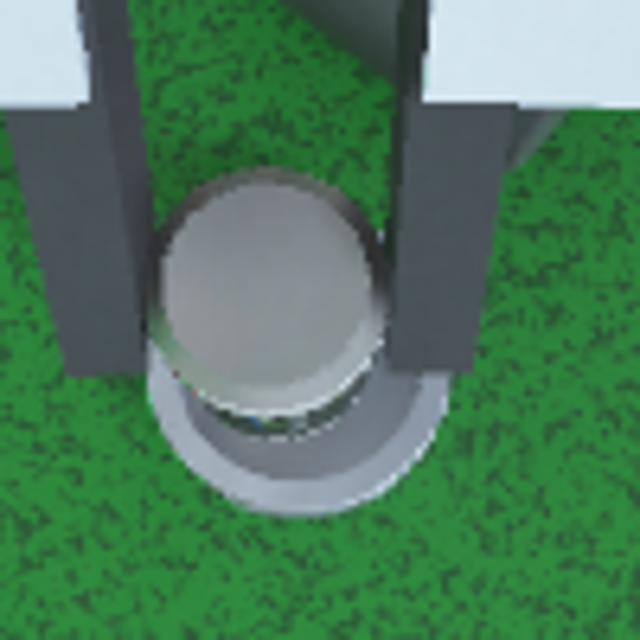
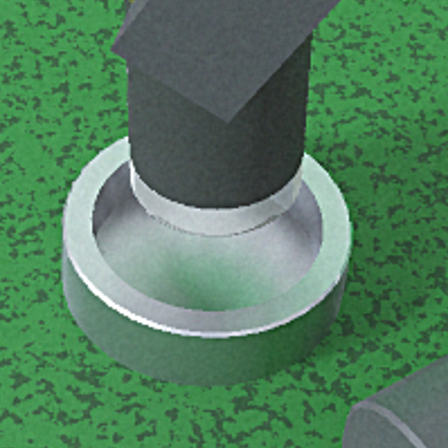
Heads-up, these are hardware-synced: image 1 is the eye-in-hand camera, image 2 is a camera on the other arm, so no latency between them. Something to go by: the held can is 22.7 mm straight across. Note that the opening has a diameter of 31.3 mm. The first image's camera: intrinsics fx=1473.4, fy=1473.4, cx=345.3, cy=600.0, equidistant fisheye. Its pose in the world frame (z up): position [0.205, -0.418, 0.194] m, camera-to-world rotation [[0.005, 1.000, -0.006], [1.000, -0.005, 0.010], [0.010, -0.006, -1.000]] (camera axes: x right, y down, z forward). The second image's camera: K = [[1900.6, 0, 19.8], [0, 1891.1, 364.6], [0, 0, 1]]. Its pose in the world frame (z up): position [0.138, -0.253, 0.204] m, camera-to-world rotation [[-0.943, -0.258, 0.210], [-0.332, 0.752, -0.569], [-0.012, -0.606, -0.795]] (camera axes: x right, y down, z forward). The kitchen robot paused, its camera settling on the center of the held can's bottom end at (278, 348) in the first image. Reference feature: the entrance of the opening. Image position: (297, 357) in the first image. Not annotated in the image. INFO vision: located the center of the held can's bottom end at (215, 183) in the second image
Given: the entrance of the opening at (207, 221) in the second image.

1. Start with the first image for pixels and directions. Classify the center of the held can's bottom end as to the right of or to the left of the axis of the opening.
Left

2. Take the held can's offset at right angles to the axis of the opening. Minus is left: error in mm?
-2.2 mm

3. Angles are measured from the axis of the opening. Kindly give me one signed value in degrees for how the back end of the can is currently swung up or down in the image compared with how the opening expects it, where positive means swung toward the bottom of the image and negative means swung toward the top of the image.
+3°

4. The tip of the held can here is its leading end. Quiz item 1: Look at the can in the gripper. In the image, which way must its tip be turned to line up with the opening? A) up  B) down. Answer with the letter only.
B

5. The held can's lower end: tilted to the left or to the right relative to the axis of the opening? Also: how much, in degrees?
Left, 1 degree
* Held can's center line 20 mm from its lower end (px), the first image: (274, 326)
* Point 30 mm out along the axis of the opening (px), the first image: (291, 309)
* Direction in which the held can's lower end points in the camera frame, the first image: [-0.02, -0.05, 1.00]
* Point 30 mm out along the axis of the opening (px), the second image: (223, 59)
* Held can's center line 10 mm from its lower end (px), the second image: (216, 130)
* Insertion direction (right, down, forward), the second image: [0.01, 0.61, 0.80]
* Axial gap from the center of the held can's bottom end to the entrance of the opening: 5.5 mm
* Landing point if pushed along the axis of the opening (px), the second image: (212, 210)
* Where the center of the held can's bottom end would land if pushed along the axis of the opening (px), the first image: (280, 356)

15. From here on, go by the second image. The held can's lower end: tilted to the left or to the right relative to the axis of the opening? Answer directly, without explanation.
Right

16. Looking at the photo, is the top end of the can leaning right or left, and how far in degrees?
Left, 3°
